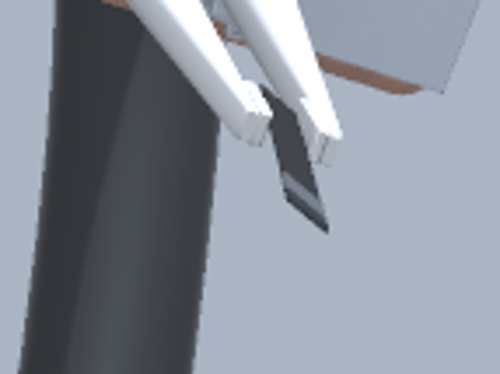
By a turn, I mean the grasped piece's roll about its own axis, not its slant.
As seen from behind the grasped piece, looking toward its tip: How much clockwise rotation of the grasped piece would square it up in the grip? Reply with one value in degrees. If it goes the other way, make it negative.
24

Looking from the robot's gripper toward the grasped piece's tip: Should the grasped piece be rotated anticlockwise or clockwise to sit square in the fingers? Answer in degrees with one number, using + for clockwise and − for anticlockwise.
24

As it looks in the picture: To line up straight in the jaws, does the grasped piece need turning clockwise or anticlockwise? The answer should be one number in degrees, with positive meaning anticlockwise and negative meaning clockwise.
24

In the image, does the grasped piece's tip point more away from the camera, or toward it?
toward
